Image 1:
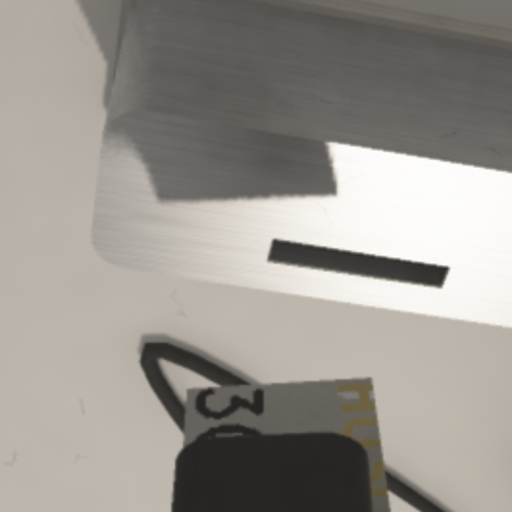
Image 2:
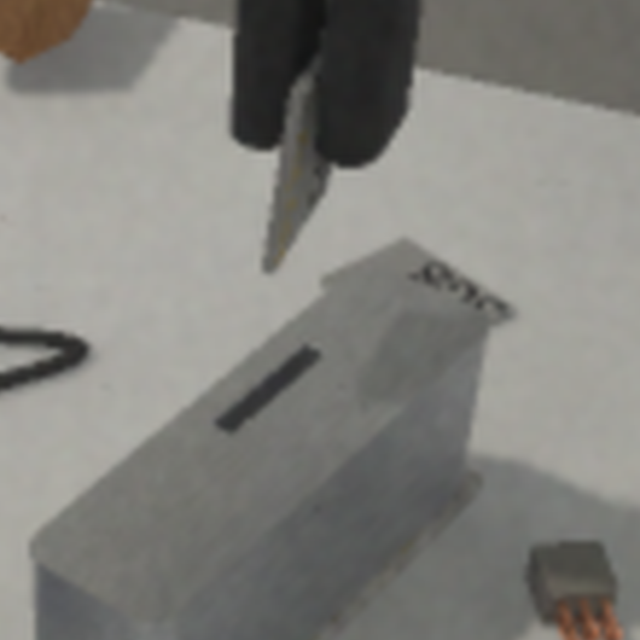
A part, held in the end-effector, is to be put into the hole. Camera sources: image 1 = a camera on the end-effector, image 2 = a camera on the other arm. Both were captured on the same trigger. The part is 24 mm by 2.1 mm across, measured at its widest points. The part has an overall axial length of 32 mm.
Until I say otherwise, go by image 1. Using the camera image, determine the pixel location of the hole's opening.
[359, 264]
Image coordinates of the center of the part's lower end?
[279, 388]
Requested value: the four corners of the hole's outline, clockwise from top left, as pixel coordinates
[273, 240], [449, 267], [441, 287], [268, 260]
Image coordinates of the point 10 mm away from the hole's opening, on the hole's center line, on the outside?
[363, 311]
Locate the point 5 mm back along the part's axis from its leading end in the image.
[280, 414]
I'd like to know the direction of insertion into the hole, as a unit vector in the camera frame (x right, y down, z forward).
[0.00, -0.67, 0.74]
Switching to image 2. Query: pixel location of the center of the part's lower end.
[294, 230]
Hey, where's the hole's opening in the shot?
[270, 386]
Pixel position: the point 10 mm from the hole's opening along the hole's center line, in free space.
[274, 336]
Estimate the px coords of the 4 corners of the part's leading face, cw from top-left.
[314, 187], [326, 191], [273, 276], [260, 272]
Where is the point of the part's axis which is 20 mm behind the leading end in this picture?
[314, 121]
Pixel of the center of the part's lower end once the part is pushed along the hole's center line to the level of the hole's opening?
[285, 342]
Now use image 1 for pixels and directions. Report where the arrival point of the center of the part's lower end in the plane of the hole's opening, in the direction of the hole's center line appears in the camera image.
[279, 277]
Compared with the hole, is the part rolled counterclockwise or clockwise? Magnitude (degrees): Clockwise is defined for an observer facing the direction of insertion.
counterclockwise, 15 degrees
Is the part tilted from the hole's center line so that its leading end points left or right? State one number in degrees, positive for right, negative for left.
-1
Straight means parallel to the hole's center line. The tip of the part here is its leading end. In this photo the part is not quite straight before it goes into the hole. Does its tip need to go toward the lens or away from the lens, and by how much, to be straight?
Toward the lens, 5°
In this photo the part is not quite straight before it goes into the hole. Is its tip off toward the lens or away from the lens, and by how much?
Away from the lens, 5°
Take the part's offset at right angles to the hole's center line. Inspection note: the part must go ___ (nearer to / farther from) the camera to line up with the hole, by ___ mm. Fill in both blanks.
Nearer to, 1.7 mm
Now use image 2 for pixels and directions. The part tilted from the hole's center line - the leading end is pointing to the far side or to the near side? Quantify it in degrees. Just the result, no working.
far side, 3 degrees
